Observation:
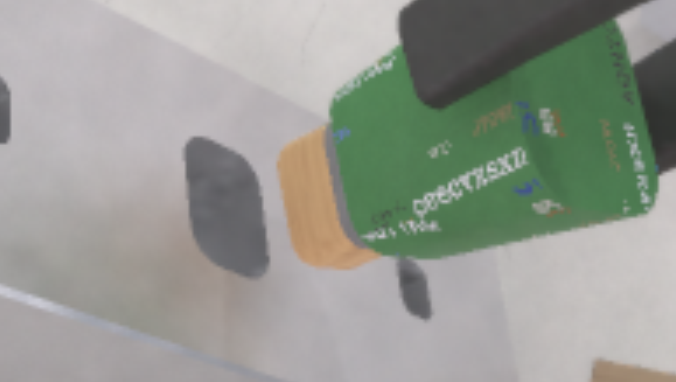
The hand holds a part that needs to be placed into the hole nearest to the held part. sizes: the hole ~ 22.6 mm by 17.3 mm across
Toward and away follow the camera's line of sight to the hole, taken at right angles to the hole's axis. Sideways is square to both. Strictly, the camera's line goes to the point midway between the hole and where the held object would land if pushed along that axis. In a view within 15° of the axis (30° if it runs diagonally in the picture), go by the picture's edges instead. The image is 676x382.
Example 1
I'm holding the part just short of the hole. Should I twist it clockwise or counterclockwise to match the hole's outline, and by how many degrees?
Clockwise, 12 degrees.
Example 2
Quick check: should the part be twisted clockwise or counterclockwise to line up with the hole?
clockwise
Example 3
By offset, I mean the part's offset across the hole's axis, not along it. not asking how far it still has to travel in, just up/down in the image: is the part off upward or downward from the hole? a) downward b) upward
a
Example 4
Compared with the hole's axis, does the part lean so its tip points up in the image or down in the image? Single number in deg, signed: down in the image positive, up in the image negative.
-2
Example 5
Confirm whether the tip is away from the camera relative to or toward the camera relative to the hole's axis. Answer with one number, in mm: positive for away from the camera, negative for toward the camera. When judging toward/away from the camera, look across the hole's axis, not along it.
7.2
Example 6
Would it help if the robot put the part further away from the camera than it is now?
No
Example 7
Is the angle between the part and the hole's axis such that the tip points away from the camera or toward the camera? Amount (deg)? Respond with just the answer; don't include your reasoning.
away, 8°
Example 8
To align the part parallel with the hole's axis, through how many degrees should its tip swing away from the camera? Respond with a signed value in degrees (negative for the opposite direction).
-8
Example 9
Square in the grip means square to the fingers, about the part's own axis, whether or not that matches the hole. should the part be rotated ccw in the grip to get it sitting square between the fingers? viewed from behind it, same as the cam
no
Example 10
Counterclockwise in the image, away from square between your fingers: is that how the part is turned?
Yes
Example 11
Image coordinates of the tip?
(316,208)
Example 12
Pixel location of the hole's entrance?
(227,207)
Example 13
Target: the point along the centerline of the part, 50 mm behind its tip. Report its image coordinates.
(574,92)
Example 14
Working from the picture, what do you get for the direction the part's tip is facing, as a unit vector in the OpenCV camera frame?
[-0.75, 0.25, 0.62]
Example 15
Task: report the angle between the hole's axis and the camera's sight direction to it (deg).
55°
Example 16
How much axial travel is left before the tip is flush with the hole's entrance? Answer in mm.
9.6 mm
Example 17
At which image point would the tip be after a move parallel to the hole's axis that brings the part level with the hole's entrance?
(270,232)
